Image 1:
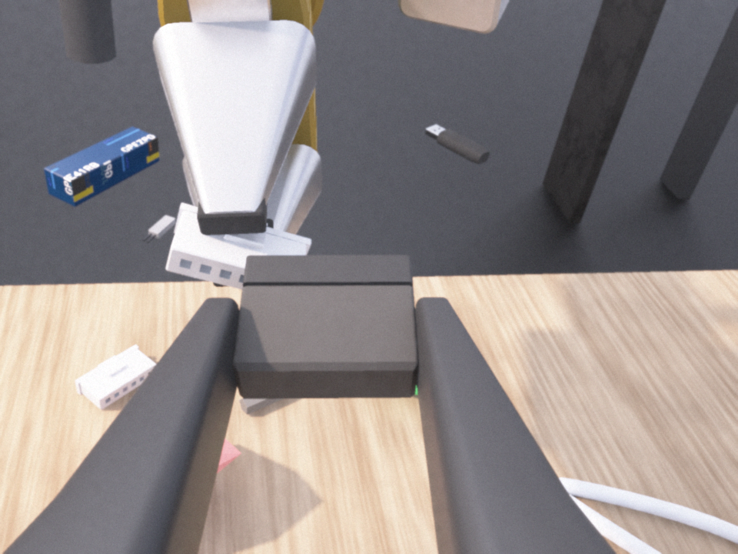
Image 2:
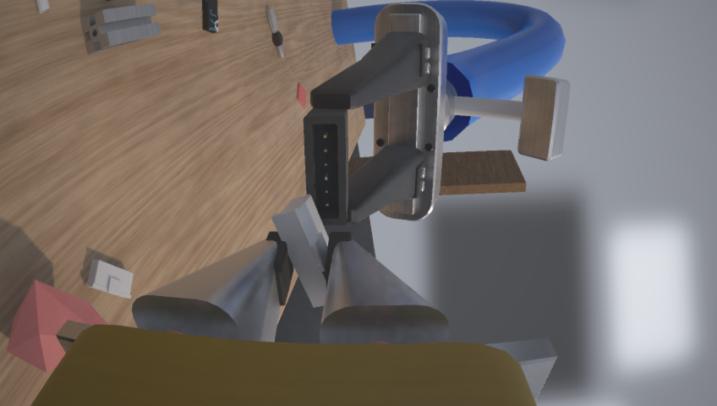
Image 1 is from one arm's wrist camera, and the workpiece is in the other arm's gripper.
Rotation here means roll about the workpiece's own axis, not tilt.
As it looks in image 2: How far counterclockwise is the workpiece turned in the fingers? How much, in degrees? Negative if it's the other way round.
20
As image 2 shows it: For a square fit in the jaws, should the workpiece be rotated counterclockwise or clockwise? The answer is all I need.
Clockwise
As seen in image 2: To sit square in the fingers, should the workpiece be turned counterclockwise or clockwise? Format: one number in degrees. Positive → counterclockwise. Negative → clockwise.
-20
